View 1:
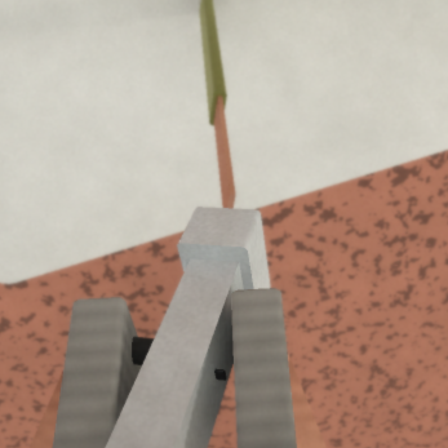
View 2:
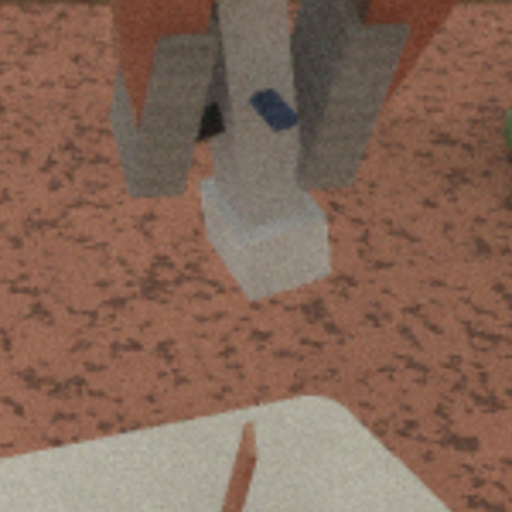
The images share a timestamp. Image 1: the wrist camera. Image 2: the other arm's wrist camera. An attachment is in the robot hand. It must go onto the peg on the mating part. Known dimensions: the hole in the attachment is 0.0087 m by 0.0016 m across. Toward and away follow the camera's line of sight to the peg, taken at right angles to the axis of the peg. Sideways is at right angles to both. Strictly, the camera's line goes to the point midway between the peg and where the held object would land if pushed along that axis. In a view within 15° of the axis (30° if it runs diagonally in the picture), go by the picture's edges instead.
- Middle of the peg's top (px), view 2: (251, 439)
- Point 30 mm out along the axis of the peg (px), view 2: (299, 265)
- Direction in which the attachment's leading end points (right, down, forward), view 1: [0.18, -0.65, 0.74]
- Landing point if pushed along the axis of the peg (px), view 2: (230, 397)
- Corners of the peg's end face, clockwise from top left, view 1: (229, 194), (235, 194), (230, 225), (224, 224)
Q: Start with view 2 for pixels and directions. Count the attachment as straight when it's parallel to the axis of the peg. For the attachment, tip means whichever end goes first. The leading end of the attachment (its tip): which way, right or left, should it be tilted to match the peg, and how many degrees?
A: Left, 17°
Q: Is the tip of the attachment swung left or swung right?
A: It's swung right.
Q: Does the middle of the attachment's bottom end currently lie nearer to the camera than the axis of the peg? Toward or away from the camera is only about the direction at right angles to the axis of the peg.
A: No
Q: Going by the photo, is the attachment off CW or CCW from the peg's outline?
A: It's off 17° CCW.
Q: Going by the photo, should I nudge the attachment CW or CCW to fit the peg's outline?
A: Nudge it 17° CW.
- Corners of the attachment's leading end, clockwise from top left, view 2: (205, 237), (281, 210), (333, 276), (251, 303)
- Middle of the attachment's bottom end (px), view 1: (234, 249)
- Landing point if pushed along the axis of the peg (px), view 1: (225, 170)
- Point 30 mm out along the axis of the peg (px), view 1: (241, 308)
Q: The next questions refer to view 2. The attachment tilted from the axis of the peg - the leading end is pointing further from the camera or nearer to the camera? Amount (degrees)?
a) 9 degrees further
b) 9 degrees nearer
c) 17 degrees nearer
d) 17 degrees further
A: a
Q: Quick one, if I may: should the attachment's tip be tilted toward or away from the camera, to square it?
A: Toward
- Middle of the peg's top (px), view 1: (229, 209)
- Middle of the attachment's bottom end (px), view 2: (266, 255)
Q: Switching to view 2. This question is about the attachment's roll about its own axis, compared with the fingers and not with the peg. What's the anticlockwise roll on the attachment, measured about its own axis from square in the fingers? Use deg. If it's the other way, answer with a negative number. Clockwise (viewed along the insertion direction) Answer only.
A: 6
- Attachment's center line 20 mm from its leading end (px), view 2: (251, 133)
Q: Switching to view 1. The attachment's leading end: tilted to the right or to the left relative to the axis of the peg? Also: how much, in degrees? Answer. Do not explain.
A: 19 degrees right
